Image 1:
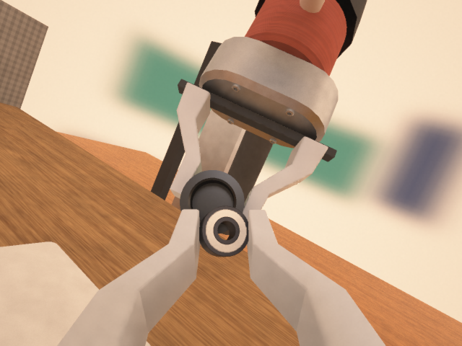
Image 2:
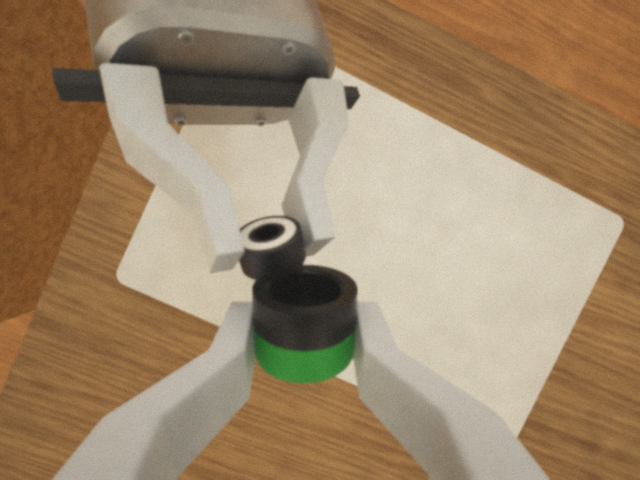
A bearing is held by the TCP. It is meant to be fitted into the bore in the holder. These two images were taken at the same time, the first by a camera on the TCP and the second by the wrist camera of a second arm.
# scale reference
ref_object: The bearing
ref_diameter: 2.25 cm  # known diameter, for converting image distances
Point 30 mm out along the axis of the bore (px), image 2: (305, 192)
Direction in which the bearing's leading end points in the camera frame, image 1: [-0.28, 0.30, 0.91]
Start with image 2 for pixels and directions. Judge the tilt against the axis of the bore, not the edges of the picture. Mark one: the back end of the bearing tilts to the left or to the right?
left
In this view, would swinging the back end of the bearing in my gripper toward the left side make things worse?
Yes
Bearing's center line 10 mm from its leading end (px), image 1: (226, 230)
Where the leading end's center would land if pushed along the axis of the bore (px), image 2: (274, 269)
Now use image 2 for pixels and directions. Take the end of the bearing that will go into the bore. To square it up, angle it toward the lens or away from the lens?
Toward the lens
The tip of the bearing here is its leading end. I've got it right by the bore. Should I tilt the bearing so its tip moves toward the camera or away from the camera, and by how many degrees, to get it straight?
Tip toward the camera, 12°
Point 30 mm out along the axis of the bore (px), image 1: (209, 195)
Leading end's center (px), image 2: (273, 259)
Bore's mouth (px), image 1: (212, 201)
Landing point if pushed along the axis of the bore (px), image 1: (220, 232)
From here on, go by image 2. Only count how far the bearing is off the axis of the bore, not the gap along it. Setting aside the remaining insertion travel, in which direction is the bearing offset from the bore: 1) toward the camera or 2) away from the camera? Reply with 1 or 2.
2
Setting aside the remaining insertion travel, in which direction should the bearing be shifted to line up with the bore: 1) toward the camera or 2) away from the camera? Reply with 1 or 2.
1
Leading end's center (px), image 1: (220, 232)
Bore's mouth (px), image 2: (305, 286)
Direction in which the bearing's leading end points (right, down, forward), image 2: [0.14, 0.83, 0.54]
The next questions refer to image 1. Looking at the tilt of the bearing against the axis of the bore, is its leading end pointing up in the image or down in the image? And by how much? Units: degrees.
7° down
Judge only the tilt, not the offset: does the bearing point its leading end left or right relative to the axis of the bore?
Left
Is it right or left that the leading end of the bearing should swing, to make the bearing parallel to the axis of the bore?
Right
